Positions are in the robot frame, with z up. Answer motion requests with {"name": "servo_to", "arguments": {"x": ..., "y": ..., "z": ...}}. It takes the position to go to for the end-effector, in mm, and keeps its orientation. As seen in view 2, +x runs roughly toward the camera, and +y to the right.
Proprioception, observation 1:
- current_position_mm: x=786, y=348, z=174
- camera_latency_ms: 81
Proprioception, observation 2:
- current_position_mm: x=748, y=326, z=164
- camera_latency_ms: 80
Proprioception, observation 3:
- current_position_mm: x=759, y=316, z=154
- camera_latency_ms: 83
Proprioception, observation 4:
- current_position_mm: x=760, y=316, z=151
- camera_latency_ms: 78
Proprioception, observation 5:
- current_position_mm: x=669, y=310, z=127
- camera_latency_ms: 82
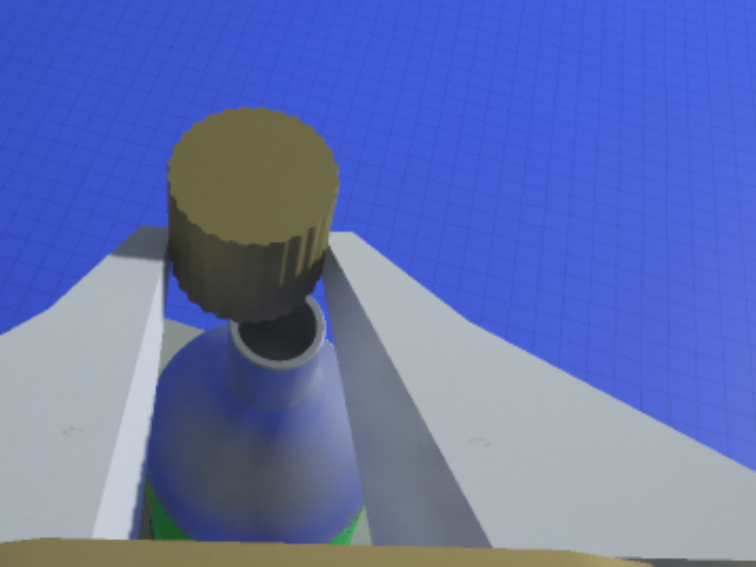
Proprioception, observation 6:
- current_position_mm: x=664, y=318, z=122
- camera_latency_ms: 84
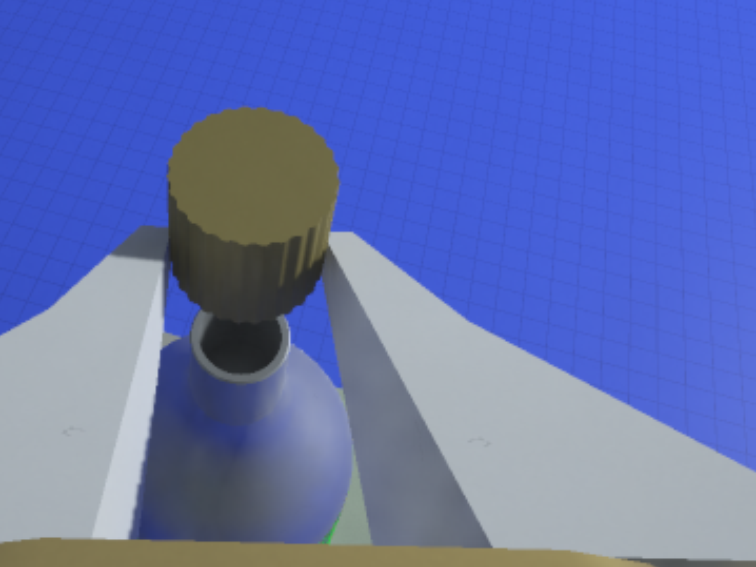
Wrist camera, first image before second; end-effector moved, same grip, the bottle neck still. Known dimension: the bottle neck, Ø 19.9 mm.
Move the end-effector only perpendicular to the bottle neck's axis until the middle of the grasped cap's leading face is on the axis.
{"name": "servo_to", "arguments": {"x": 664, "y": 318, "z": 122}}

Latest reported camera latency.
84 ms

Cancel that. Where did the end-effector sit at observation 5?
x=669, y=310, z=127

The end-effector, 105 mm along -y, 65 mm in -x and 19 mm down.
{"name": "servo_to", "arguments": {"x": 599, "y": 213, "z": 103}}
